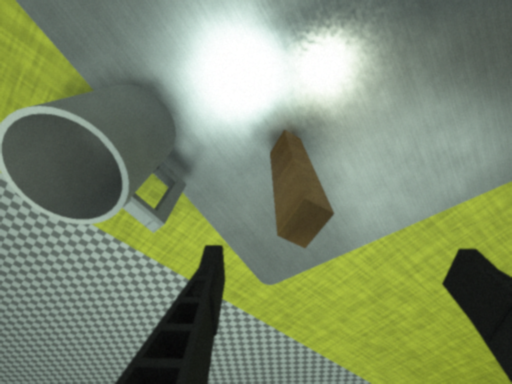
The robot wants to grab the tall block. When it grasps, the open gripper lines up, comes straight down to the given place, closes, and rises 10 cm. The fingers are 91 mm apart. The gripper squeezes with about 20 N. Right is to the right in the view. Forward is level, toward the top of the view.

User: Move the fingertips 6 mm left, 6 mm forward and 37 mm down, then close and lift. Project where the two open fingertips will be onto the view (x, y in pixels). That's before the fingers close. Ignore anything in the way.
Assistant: (221, 203) and (396, 205)

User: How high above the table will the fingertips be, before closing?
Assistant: 110 mm

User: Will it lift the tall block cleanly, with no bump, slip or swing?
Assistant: Yes
